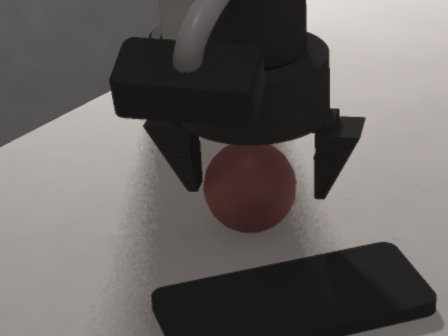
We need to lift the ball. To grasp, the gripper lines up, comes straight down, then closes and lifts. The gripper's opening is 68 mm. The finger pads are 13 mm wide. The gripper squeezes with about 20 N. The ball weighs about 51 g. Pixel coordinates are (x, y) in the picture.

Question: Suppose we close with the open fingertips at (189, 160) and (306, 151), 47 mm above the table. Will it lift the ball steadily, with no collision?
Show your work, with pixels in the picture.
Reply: Way in: clear.
The fingers overlap it by 8 mm from their tips.
They meet a corner or a slope.
That's too steep for friction to hold.
Answer: No
